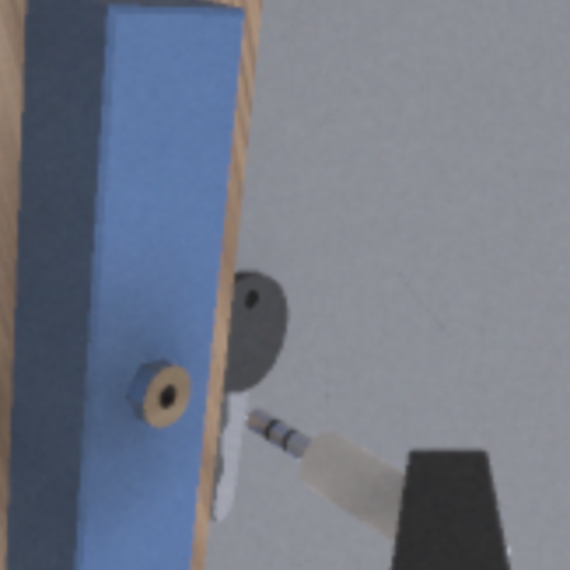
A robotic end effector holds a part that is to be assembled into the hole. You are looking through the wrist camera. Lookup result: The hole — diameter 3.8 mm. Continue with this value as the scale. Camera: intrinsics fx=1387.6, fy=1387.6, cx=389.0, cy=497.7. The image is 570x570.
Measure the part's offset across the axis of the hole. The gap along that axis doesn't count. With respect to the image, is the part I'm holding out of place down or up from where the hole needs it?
up

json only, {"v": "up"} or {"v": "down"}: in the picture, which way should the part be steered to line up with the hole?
{"v": "down"}

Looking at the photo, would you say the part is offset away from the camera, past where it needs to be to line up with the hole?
Yes

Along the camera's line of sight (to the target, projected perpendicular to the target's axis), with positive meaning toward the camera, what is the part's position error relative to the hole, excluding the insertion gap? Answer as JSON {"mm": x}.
{"mm": -2.5}

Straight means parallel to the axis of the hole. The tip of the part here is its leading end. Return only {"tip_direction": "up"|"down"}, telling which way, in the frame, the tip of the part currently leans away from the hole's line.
{"tip_direction": "up"}

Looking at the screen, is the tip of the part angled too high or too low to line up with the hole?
Too high
